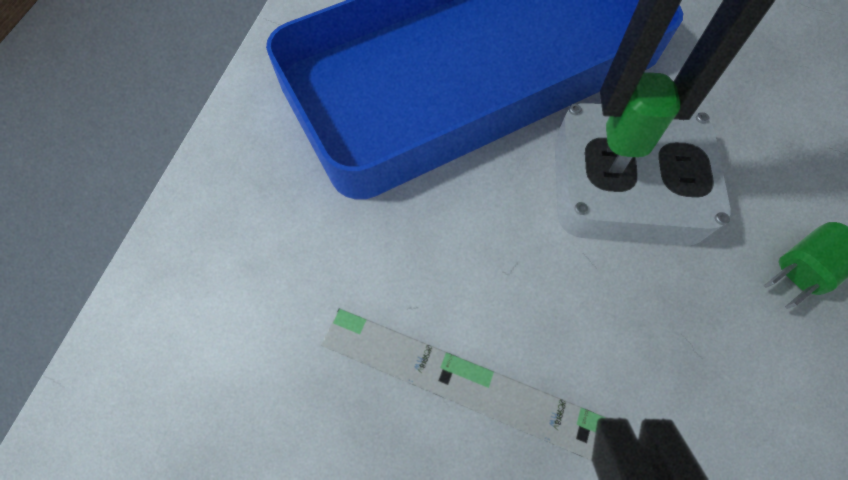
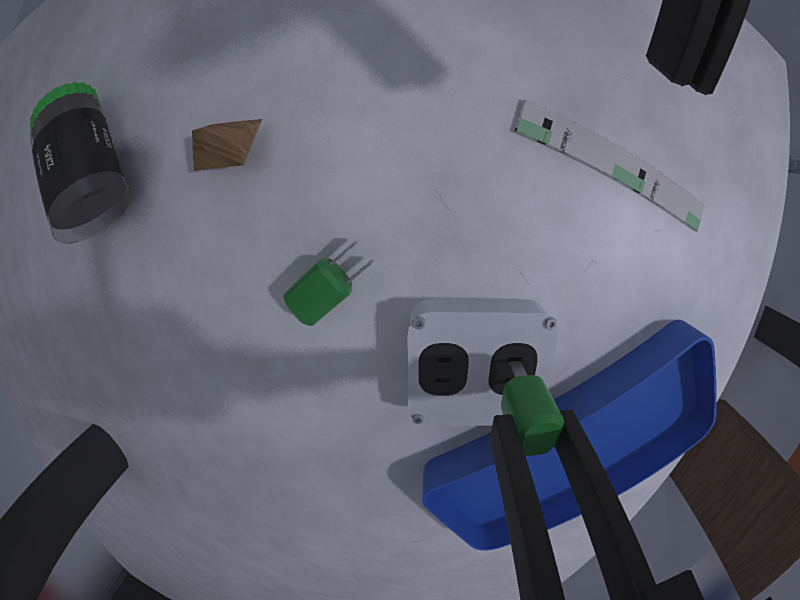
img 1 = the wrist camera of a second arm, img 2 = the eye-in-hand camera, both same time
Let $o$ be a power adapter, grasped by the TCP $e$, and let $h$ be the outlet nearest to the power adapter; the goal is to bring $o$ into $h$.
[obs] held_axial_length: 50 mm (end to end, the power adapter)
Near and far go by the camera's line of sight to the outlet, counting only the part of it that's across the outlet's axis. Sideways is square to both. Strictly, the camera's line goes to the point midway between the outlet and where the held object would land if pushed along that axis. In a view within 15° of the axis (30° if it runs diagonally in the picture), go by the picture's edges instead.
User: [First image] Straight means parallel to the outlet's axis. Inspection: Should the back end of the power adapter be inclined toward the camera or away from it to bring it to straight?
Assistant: The back end should be inclined 2° toward the camera.
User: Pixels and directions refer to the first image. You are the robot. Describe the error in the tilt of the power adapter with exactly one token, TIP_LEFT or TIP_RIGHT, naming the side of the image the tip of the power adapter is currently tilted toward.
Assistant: TIP_RIGHT
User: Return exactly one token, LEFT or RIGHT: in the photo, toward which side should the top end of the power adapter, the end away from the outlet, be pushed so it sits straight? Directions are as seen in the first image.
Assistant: RIGHT
